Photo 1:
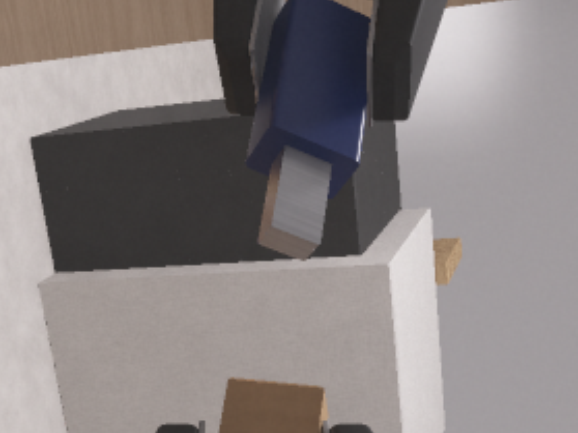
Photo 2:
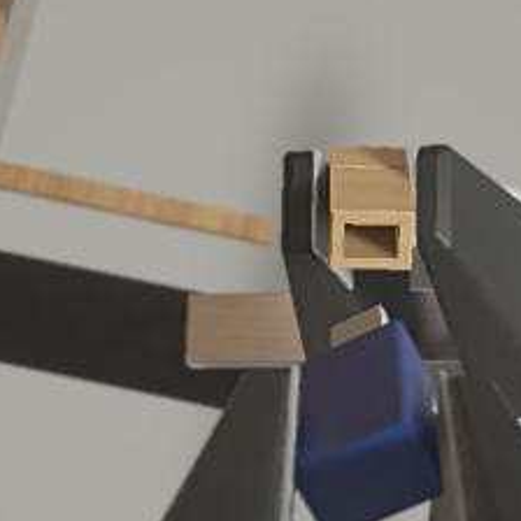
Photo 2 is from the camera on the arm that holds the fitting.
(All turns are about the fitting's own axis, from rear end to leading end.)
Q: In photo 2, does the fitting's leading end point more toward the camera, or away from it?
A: Away

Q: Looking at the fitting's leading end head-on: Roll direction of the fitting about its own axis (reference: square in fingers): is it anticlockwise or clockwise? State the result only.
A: Clockwise
